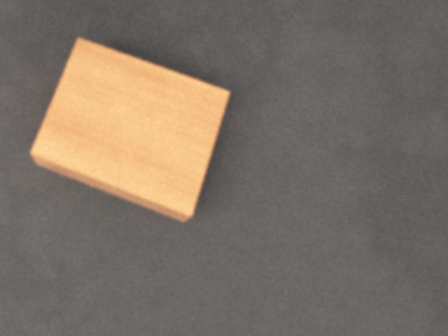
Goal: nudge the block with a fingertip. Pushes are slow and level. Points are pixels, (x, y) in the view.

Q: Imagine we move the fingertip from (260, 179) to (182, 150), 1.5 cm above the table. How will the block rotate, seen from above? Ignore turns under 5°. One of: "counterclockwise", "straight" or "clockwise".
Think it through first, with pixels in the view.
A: In the view, it goes mostly left.
The center of mass is at (130, 129).
The push's line passes through the center of mass.
Pushing left, through the center of mass, slides it with almost no turn.
Answer: straight
